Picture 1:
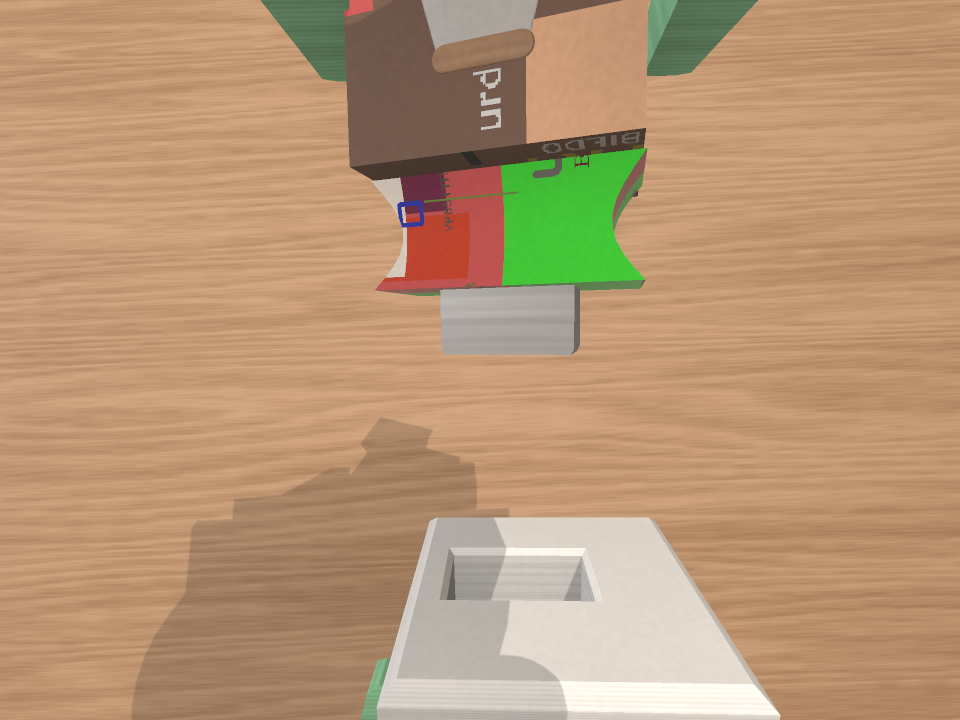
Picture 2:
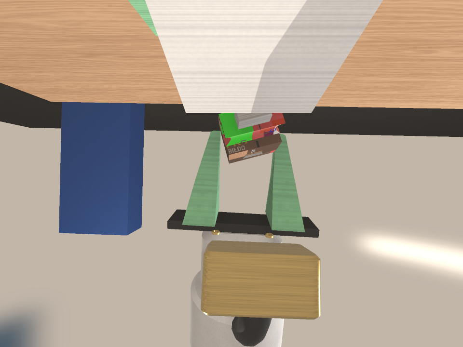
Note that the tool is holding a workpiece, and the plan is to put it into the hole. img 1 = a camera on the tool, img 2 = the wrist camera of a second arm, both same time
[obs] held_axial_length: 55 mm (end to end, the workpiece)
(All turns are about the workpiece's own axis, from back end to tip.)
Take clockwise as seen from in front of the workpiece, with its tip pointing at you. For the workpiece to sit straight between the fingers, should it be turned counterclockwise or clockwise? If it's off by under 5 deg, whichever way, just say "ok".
clockwise
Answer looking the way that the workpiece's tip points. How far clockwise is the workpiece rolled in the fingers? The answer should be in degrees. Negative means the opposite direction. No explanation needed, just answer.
18
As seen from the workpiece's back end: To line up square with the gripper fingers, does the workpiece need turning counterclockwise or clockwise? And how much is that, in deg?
counterclockwise, 18 deg
